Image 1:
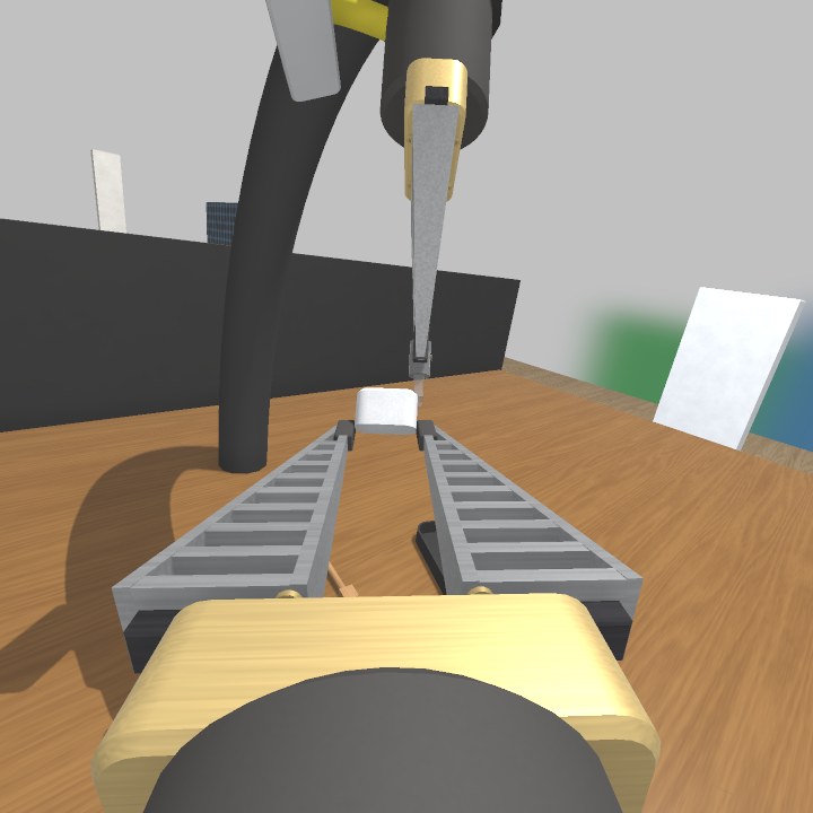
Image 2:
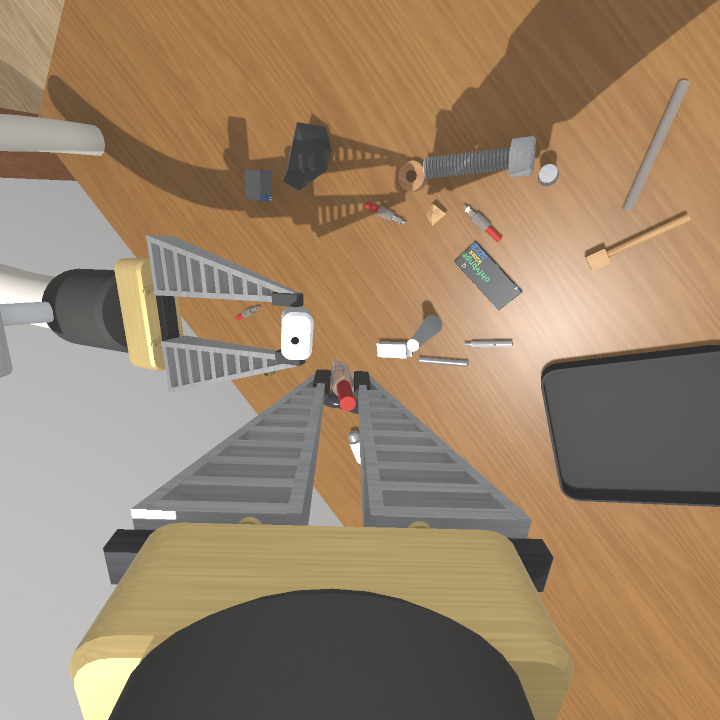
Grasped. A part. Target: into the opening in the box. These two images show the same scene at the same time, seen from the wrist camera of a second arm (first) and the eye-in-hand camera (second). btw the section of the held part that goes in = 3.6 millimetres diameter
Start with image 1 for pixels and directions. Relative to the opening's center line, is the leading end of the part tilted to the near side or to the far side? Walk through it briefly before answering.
Leading end at (417, 407)
20 mm back along its center line: (419, 367)
If it were straight, that would be at (419, 368)
The difference has a component of 1.1 px to the near side
At about 0.81 px/mm, that's 1.1 / 0.81 = 1.4 mm
Its tail end leans asin(1.4 / 20) = 4° that way, so its leading end points to the far side
Final answer: Far side

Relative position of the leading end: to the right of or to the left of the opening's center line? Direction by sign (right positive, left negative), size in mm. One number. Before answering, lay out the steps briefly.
Leading end at (417, 407), opening at (391, 392)
Gap along the axis ≈ 1.2 mm
Pushed straight in, it lands at (417, 409)
Its miss has a component of 26.3 px right
Scale that way ≈ 2.22 px/mm
Offset = 26.3 / 2.22 = 11.8 mm
Final answer: 11.8

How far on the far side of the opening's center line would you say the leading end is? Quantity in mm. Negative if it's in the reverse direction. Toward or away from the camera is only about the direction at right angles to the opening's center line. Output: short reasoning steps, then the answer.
Image 1: leading end at (417, 407), opening at (391, 392)
Image 2: leading end at (337, 362), opening at (295, 340)
Let g be the gap along the axis, d the offset away from image 1's camera, and s the offset to the right in image 1
s ≈ 11.8 mm
In image 1 it looks -6.1 mm out along the axis: 0.94 g - 0.33 d + 0.01 s = -6.1
In image 2 it looks 19.7 mm across the axis (right is positive): 0.99 d - 0.16 s = 19.7
Solving: g = 1.0 mm, d = 21.8 mm
Final answer: 21.8
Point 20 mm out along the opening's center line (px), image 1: (394, 349)
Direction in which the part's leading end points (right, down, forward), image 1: [-0.05, 0.97, -0.24]
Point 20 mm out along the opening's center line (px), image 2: (297, 352)
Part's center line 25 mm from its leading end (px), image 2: (341, 379)
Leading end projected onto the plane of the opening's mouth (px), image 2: (336, 361)
